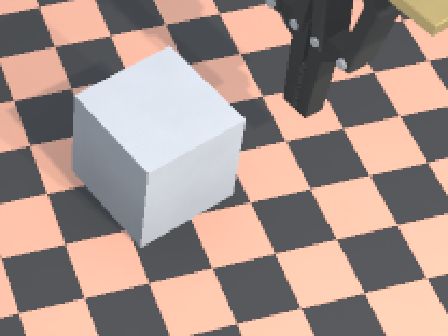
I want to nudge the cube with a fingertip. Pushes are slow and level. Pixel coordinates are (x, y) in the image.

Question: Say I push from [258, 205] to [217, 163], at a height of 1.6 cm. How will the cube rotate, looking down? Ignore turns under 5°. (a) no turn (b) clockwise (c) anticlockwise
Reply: c
